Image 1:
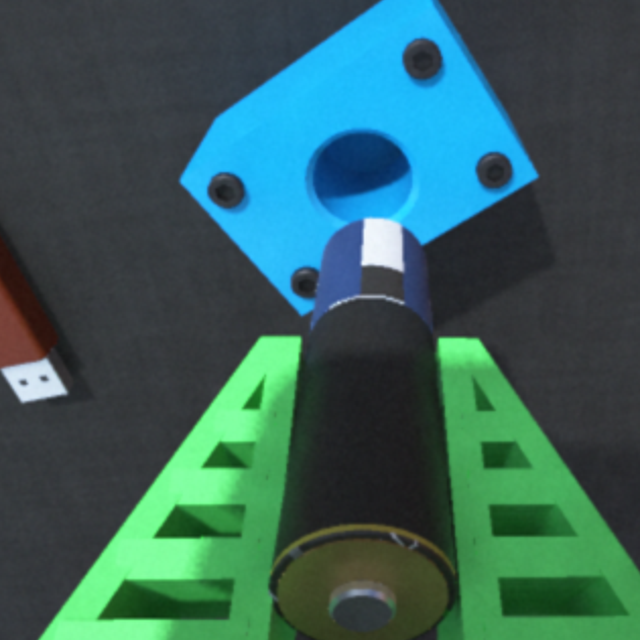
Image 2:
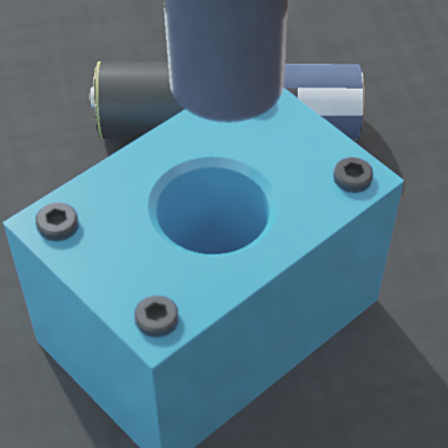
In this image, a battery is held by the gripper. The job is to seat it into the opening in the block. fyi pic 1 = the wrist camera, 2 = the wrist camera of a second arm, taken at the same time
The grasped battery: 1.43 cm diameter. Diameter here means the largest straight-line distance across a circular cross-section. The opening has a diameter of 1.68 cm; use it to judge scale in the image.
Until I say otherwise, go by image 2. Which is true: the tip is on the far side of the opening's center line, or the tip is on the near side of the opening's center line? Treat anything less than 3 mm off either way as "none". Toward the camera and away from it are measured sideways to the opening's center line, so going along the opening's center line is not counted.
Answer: none
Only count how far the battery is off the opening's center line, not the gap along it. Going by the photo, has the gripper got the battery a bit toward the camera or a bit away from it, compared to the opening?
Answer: A bit toward the camera, 0.9 mm.
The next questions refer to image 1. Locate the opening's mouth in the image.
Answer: (362, 183)
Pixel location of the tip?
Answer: (374, 263)
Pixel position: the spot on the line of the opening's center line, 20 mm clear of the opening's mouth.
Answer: (360, 240)
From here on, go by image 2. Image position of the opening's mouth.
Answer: (213, 204)
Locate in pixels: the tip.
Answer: (227, 83)
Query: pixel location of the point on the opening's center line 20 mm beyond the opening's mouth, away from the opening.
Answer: (211, 104)
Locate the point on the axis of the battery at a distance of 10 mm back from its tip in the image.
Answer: (226, 20)
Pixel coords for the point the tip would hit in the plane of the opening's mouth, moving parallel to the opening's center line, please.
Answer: (227, 209)
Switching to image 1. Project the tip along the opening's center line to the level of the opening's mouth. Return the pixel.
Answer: (374, 189)
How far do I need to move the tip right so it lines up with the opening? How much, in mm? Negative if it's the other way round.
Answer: -2.0
